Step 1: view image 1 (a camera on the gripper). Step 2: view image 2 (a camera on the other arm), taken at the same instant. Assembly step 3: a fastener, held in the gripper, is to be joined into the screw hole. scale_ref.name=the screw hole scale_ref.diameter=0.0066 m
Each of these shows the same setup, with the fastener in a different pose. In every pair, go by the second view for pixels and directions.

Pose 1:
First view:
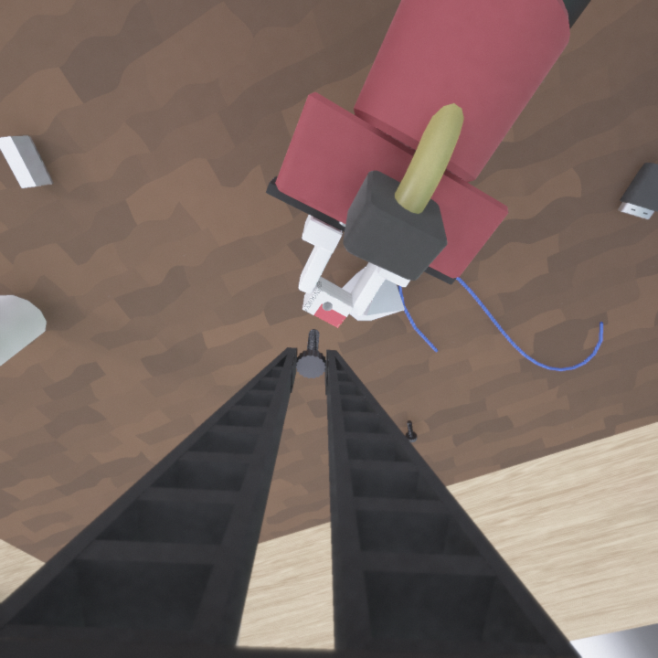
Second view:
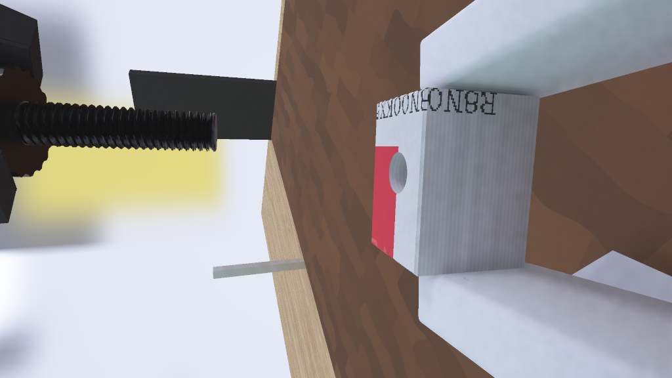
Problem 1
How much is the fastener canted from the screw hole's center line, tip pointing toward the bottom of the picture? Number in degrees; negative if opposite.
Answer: +1
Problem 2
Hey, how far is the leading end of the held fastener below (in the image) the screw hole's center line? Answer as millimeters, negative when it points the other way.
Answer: -5.5
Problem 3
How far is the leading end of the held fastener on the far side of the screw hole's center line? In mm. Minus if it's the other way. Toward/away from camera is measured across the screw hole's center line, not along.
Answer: +4.9
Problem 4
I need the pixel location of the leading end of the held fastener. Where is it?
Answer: (216, 132)

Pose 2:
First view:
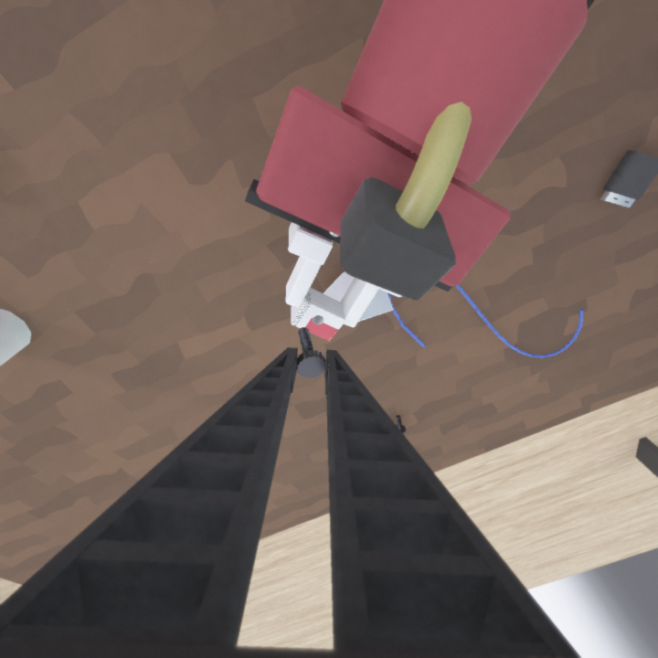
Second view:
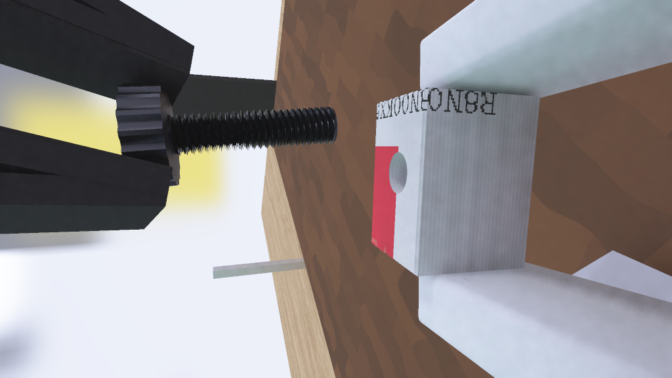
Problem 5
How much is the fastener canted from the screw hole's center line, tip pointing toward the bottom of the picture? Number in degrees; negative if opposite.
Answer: -6
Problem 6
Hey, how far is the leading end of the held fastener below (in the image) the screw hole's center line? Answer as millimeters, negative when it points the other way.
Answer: -7.4
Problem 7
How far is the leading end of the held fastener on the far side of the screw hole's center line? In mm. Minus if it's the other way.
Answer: +4.6
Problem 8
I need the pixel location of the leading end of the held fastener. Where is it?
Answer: (332, 124)

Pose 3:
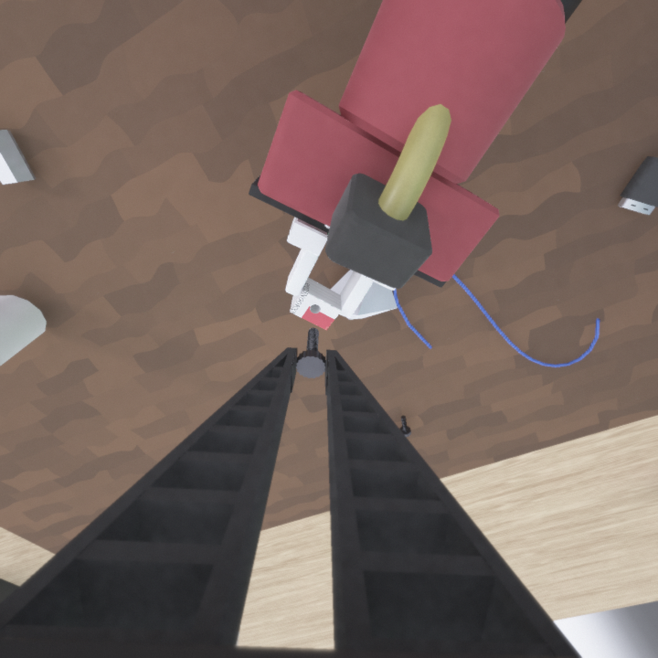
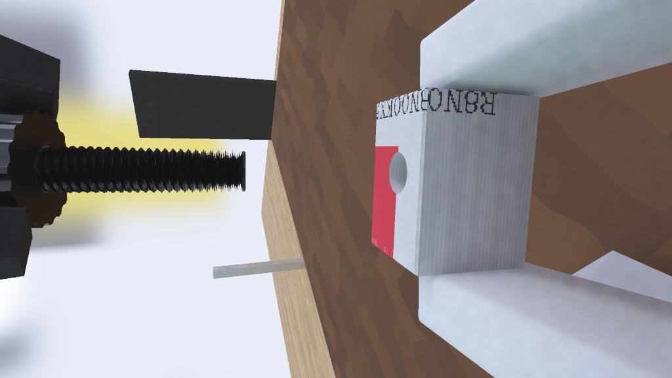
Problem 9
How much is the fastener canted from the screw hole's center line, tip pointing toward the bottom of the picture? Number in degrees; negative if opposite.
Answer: 0
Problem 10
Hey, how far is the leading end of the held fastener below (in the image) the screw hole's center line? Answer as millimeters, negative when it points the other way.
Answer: 0.0
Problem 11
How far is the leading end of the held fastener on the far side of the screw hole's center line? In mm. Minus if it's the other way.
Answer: 0.0
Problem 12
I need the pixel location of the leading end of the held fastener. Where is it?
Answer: (245, 171)

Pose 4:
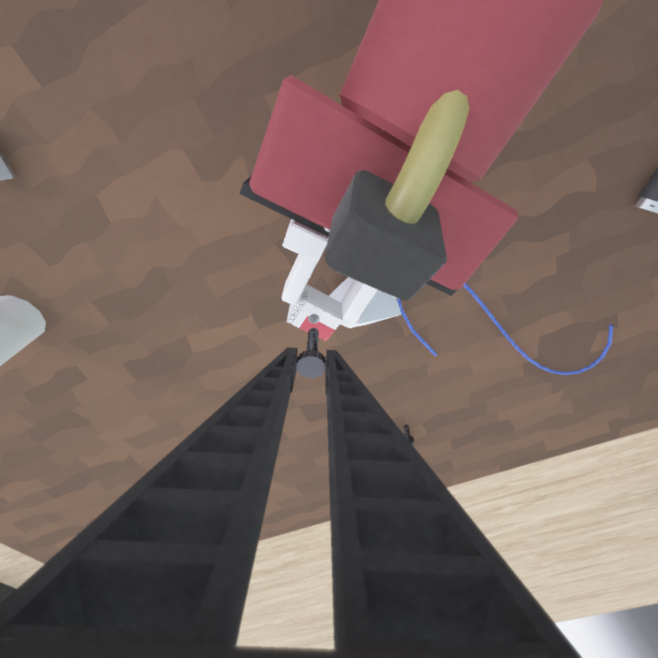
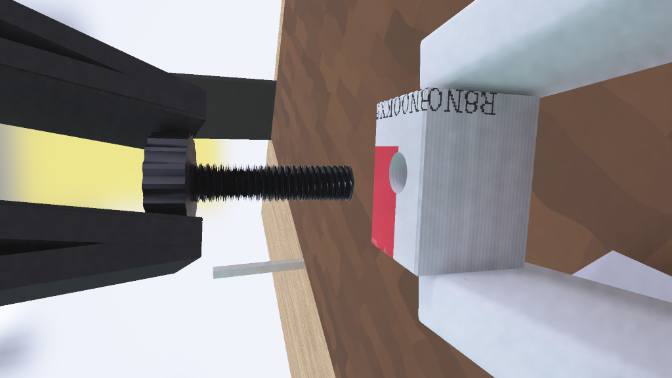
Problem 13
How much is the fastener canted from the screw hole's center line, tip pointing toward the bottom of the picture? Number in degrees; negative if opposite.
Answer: 0
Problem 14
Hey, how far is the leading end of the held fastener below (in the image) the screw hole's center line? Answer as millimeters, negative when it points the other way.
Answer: +1.7
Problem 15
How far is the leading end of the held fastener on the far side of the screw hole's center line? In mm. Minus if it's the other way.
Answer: +3.6
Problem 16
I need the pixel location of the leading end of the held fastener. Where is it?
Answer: (349, 183)
